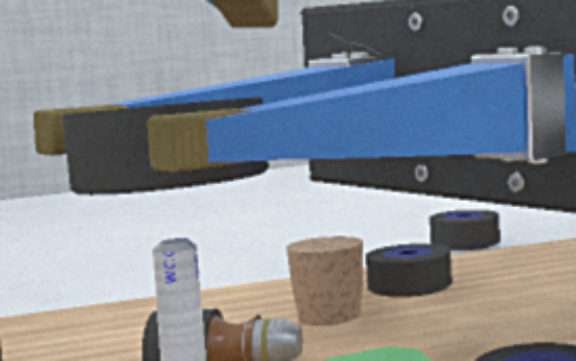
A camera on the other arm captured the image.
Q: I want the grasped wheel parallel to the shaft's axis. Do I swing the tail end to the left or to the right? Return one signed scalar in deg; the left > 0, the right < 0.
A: -1
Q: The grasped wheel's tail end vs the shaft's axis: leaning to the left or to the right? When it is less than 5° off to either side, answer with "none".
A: none
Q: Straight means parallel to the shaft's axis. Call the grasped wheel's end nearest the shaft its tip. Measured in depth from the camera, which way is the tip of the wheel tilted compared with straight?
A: Toward the camera
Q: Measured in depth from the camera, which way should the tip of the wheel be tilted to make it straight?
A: Away from the camera
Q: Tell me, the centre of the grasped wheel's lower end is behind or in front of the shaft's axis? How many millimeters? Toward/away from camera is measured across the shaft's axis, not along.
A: Unclear from this view: probably between 2.0 mm in front and 9.0 mm behind. I'd look again from closer, or from another side.
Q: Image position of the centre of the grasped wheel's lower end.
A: (172, 181)
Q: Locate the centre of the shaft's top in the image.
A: (174, 240)
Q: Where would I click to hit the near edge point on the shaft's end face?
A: (174, 243)
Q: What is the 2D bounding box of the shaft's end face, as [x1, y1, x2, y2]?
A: [159, 237, 188, 243]
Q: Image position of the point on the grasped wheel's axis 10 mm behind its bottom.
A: (167, 131)
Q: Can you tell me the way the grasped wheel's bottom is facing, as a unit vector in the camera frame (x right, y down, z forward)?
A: [0.09, 1.00, 0.04]
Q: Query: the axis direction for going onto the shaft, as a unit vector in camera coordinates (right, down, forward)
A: [0.06, 1.00, 0.07]
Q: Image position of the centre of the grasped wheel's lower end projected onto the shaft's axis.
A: (169, 184)
